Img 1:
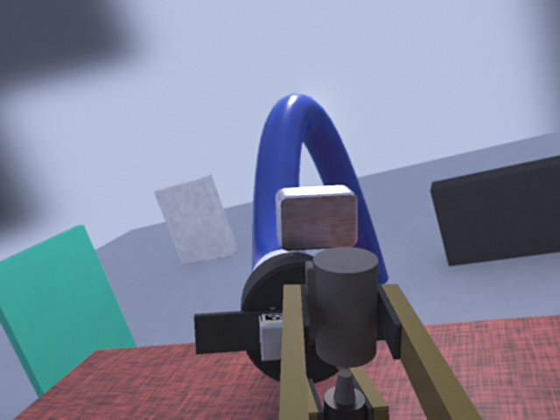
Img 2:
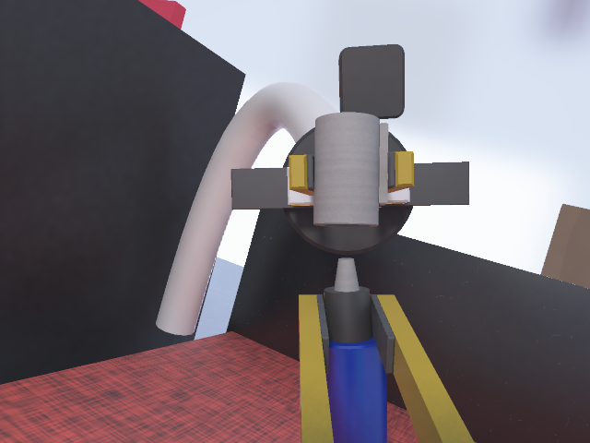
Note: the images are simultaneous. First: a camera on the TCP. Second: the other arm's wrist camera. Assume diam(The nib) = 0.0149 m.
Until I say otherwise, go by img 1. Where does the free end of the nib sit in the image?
[345, 373]
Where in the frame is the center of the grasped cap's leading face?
[345, 349]
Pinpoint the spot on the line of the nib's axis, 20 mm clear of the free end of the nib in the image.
[346, 317]
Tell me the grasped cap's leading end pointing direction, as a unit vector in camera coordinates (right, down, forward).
[0.05, 0.95, 0.30]
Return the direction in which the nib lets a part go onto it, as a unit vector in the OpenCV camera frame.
[0.01, 0.98, 0.22]
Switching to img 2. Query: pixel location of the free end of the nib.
[346, 258]
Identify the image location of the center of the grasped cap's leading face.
[345, 225]
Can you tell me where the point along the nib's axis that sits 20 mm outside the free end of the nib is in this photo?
[344, 190]
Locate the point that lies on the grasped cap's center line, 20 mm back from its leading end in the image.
[346, 158]
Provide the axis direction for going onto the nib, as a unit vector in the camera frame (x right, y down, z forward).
[0.02, 1.00, 0.03]
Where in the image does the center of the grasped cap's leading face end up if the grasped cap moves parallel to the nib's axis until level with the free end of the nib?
[346, 258]
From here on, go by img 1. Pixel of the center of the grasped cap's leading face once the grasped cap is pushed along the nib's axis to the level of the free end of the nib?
[345, 376]
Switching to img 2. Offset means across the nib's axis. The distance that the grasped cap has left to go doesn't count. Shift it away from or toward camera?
Toward
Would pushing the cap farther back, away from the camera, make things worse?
Yes
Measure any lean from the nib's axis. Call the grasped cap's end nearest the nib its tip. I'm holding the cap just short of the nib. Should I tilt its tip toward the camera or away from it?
Away from the camera.
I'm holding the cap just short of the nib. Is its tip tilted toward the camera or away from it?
Toward the camera.
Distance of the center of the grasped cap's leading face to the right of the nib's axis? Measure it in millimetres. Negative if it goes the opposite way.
0
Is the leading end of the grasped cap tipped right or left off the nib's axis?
left
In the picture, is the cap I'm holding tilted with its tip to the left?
Yes
